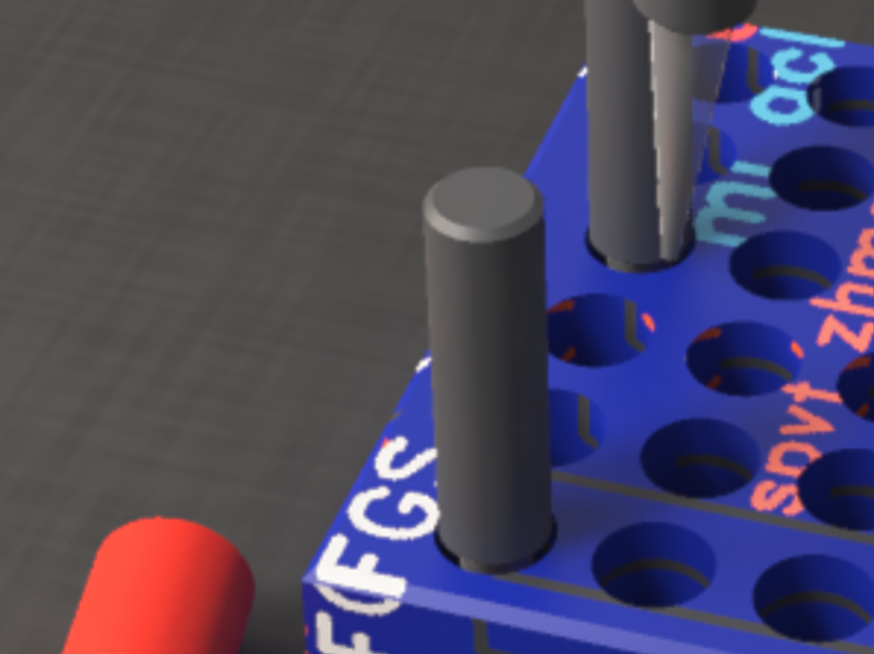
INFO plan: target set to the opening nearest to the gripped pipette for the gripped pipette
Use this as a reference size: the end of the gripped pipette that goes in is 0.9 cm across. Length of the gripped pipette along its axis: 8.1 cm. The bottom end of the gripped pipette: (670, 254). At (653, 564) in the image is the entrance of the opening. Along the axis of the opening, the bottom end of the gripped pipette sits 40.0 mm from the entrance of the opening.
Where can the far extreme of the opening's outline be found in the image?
(653, 521)
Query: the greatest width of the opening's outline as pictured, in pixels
126 px
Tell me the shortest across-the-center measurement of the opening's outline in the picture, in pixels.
86 px
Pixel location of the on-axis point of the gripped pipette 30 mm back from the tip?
(690, 30)
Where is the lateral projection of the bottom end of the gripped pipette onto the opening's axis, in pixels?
(652, 281)
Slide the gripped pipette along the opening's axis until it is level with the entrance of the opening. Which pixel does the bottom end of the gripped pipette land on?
(670, 536)
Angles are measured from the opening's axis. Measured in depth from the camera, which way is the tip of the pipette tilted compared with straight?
Away from the camera
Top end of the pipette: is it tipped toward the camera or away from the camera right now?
toward
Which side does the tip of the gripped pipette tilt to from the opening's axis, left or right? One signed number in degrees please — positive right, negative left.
-4
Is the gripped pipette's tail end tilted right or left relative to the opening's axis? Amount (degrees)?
right, 4°
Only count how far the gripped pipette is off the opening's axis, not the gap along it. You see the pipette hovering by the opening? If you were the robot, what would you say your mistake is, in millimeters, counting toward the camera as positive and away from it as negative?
-4 mm
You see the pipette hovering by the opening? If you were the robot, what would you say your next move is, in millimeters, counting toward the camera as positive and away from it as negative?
+4 mm
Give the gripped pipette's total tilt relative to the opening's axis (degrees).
5°
